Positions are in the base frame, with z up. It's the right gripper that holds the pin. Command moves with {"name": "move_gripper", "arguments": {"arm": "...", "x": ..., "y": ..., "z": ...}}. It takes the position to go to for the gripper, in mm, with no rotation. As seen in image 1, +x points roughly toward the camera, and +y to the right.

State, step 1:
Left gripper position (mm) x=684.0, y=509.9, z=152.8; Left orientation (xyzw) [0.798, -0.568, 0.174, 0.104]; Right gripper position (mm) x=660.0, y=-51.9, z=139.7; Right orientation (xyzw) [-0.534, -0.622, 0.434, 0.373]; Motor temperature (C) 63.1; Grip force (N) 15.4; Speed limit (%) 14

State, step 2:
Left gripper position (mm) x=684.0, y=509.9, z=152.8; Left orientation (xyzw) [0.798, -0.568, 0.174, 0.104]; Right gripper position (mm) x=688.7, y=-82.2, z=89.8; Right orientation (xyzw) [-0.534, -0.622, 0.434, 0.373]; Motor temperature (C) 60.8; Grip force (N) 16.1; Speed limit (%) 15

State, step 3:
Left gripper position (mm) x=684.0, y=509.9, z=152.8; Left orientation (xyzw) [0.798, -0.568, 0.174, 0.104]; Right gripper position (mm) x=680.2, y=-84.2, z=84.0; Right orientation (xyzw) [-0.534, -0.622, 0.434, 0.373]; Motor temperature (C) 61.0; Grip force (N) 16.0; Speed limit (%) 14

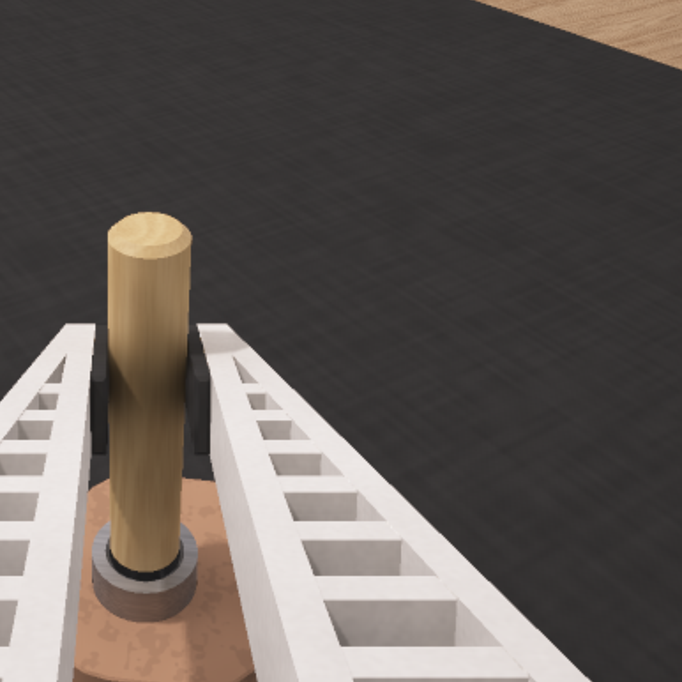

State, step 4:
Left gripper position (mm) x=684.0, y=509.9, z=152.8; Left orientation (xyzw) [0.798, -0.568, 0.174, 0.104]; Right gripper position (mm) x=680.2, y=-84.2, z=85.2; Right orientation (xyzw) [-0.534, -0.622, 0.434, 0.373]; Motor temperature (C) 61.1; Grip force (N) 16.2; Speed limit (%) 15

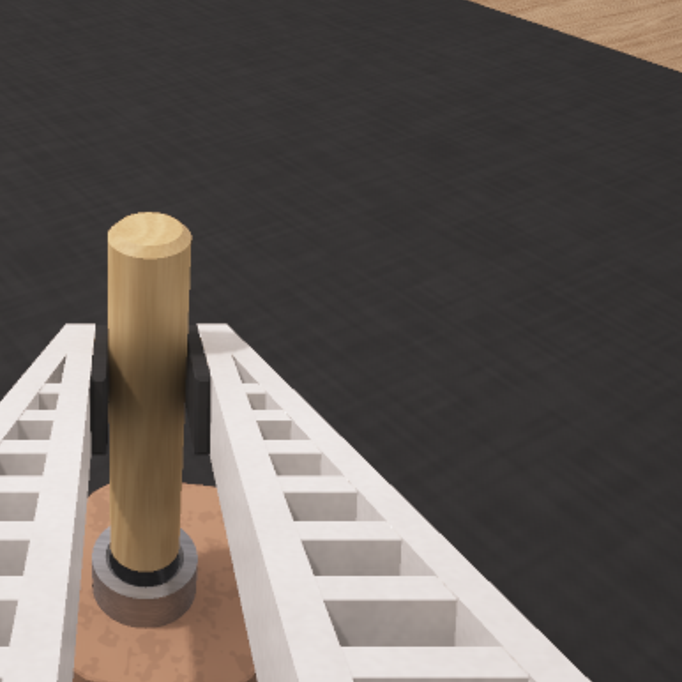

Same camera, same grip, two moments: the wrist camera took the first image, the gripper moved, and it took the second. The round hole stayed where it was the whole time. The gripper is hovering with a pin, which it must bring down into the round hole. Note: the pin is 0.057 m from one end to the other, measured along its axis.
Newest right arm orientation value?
[-0.534, -0.622, 0.434, 0.373]
